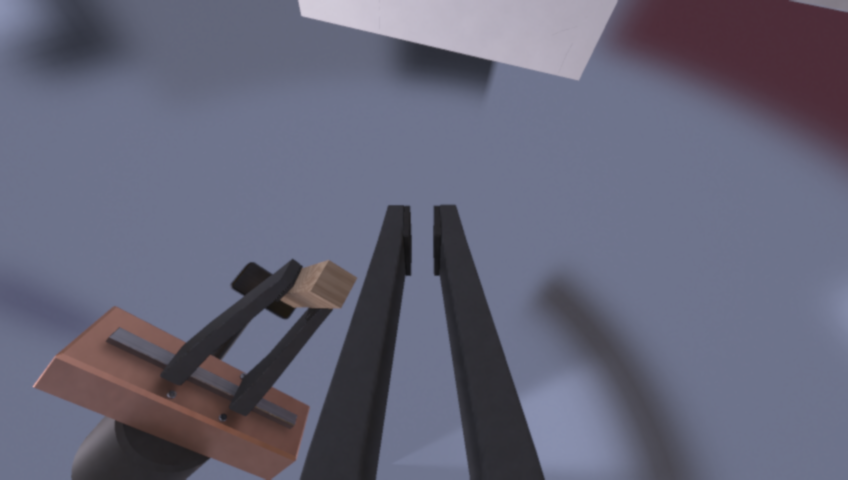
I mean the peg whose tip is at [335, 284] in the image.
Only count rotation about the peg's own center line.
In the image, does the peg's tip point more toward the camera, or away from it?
toward
